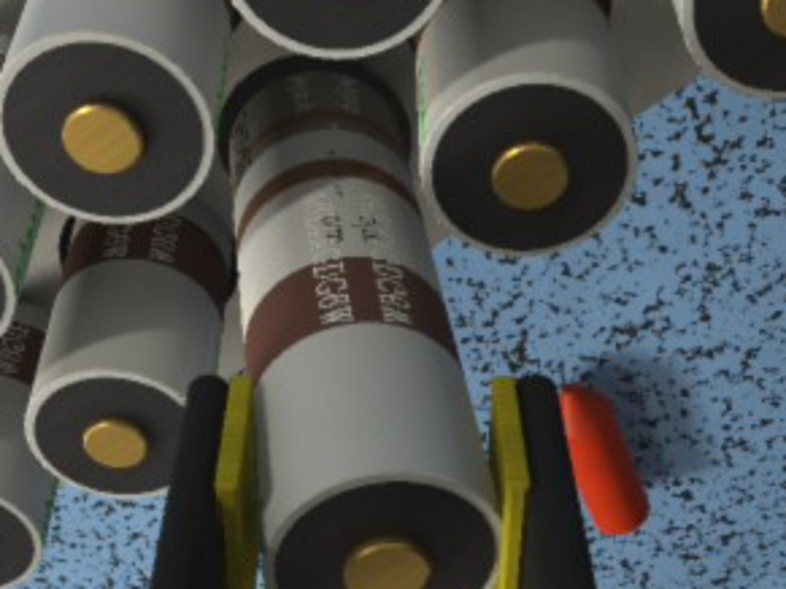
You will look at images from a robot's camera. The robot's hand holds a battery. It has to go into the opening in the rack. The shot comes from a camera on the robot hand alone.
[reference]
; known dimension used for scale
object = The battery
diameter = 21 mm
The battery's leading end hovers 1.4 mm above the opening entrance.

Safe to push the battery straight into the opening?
No. Swing the battery's back end 6.4 deg left and 4.0 deg away from the camera, pivoting on its tip. Then push it straight in.
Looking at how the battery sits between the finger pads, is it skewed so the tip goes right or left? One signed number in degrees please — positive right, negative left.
-6.7
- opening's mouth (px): (314, 142)
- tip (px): (315, 149)
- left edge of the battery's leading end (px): (229, 148)
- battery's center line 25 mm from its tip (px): (335, 264)
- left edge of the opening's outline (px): (216, 135)
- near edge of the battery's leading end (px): (319, 69)
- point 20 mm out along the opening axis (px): (309, 240)
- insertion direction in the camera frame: [0.00, -0.71, 0.70]
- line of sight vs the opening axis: 32.8 deg
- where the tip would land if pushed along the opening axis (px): (315, 143)
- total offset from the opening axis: 0.2 mm
